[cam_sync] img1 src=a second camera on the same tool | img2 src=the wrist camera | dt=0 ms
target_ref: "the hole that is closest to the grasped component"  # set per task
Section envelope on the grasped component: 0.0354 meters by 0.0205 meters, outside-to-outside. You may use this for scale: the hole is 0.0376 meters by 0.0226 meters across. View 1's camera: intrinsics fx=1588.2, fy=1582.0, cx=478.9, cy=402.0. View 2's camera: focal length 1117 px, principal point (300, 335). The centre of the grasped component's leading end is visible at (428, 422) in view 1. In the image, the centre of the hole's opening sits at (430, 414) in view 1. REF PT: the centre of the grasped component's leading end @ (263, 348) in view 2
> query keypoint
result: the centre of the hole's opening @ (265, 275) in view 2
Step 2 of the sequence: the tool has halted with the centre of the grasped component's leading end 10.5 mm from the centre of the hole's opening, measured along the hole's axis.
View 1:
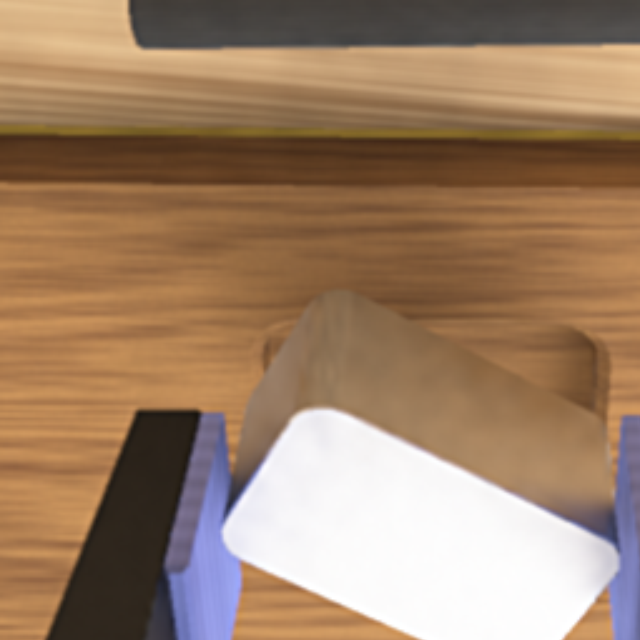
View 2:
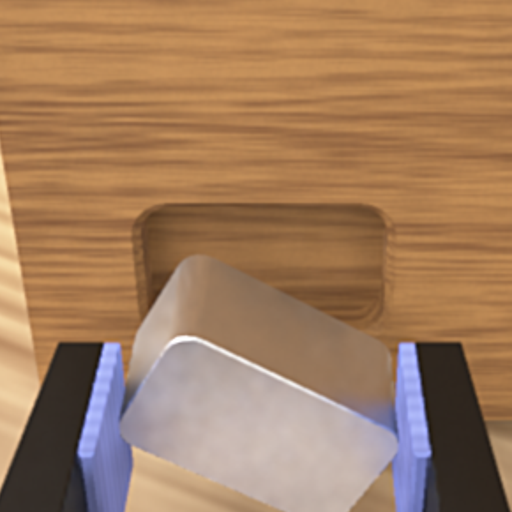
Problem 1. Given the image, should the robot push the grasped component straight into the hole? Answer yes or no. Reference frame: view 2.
No. Roll the grasped component 31 degrees counterclockwise, as seen from its rear end. Move the grasped component 6.3 mm towards the camera. Then guide it straight in.
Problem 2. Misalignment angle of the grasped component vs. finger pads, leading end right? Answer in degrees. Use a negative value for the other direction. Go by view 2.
0
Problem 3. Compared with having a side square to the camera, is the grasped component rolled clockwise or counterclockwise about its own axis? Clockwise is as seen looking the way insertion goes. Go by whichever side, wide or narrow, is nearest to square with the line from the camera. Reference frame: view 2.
Clockwise
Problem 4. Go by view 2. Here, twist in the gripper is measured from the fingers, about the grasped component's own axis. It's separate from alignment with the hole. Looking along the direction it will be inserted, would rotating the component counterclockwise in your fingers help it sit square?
Yes
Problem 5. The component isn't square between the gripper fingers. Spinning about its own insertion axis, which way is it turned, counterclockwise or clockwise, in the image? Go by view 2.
clockwise
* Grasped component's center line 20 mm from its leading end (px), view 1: (422, 543)
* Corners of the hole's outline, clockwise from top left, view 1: (258, 328), (601, 331), (591, 493), (271, 491)
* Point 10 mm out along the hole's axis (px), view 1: (428, 467)
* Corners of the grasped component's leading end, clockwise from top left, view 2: (190, 245), (399, 349), (328, 439), (127, 347)
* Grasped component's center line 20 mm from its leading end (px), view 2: (259, 433)
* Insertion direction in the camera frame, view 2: [0.00, -0.57, 0.82]
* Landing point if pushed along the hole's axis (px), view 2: (265, 309)
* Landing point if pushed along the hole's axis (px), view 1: (430, 367)
